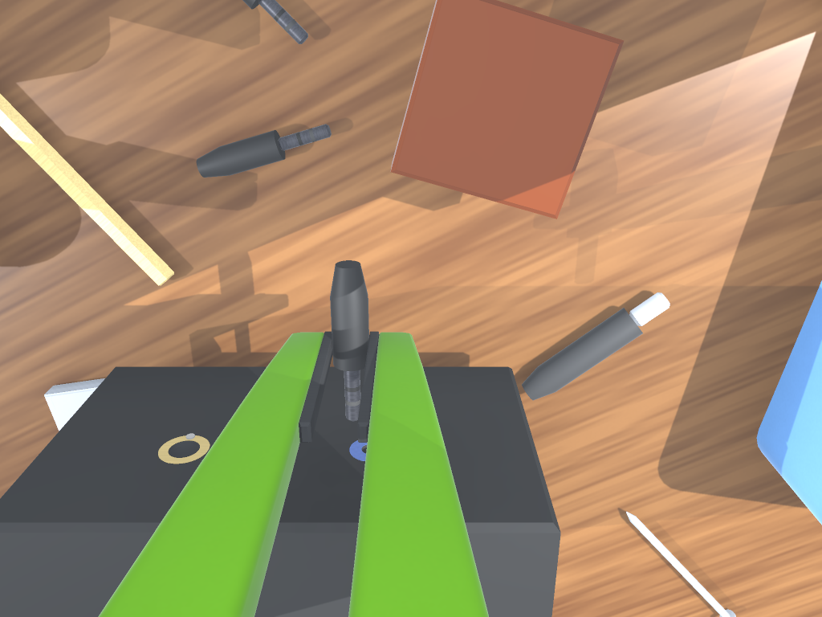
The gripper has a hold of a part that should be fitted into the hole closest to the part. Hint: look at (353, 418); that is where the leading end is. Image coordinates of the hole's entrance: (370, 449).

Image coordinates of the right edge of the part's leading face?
(359, 418)
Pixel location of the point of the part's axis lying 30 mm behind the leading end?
(349, 294)
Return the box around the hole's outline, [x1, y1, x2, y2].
[361, 444, 379, 454]
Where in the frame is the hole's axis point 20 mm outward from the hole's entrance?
(368, 370)
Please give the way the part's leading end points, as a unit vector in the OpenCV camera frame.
[0.00, 0.92, 0.38]
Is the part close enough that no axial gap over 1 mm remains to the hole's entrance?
No
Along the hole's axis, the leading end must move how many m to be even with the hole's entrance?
0.007 m
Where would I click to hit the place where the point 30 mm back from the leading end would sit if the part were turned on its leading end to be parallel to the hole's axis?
(349, 294)
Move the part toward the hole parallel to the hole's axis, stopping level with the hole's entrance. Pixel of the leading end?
(354, 443)
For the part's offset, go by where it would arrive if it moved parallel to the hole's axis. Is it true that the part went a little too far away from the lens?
Yes
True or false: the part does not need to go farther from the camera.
True
